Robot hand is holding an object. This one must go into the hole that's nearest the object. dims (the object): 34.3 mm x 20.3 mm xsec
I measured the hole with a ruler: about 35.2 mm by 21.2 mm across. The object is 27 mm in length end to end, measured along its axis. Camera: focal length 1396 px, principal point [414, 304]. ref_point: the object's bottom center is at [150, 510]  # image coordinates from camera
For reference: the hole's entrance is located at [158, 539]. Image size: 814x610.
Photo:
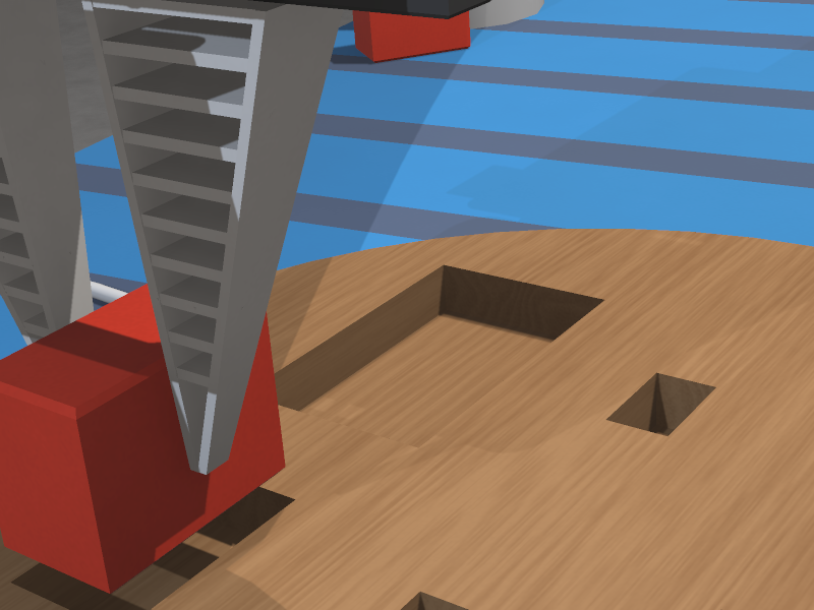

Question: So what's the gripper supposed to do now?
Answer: It's lined up and straight, so push it straight in.
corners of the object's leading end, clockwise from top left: [15, 550], [184, 441], [277, 473], [111, 593]
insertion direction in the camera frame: [0.07, 0.90, 0.42]
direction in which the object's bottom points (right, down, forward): [0.07, 0.90, 0.43]
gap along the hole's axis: 0.5 cm
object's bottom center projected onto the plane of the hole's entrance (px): [156, 541]
